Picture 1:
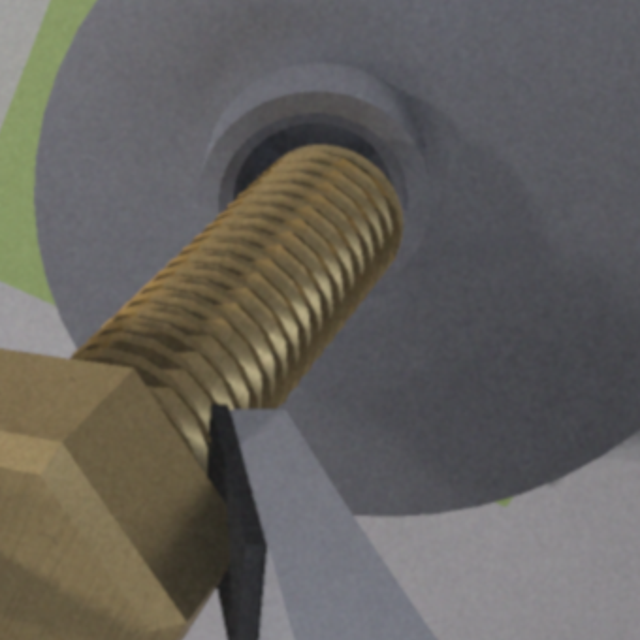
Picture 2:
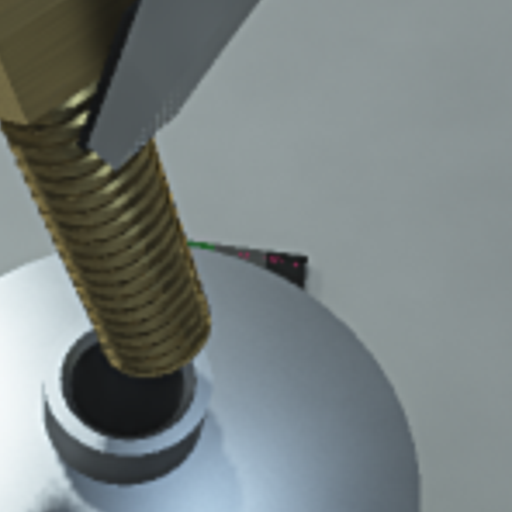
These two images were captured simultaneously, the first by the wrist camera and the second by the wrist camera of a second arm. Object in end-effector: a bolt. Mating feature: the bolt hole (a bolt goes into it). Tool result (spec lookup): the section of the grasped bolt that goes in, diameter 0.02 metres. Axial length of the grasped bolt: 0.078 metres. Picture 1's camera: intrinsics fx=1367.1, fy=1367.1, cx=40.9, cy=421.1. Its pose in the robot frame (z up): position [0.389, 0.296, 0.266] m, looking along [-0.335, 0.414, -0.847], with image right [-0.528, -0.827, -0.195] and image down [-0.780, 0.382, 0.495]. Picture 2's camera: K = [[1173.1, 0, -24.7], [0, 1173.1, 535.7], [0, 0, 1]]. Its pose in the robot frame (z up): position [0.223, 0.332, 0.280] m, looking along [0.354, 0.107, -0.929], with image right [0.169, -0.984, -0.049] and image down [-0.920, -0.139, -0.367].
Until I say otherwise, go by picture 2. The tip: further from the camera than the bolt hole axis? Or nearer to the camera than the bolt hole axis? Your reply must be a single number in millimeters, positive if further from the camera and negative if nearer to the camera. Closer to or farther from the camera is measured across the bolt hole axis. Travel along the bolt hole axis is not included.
2.1
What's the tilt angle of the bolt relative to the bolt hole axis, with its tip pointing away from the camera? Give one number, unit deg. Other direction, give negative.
-6
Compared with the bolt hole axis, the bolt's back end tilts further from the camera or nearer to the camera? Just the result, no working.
Further
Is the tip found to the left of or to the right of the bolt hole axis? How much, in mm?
Right, 3.9 mm
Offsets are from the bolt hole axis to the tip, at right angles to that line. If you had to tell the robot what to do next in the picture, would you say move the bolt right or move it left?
I'd say move it left.
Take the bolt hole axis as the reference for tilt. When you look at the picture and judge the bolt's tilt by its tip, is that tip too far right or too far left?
The tip is too far right.
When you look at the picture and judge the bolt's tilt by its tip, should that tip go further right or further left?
The tip should go further left.
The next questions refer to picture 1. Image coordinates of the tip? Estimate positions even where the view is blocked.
(330, 215)
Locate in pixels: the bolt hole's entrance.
(311, 204)
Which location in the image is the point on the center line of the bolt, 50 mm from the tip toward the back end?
(143, 421)
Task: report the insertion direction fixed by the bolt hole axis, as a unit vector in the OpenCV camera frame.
[0.20, -0.50, 0.85]
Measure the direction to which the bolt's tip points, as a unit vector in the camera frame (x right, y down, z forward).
[0.52, -0.51, 0.68]
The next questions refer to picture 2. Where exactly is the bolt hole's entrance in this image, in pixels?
(127, 379)
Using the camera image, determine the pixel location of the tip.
(157, 333)
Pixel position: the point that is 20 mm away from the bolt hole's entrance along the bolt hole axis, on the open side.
(136, 321)
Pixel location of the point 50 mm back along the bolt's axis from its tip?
(70, 113)
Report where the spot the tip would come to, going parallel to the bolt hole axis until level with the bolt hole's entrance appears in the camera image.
(150, 372)
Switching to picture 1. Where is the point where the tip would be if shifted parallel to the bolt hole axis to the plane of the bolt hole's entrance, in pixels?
(331, 178)
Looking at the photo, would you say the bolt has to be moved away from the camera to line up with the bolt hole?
Yes
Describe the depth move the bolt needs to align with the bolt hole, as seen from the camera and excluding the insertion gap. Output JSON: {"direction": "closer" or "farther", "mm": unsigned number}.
{"direction": "farther", "mm": 3.7}
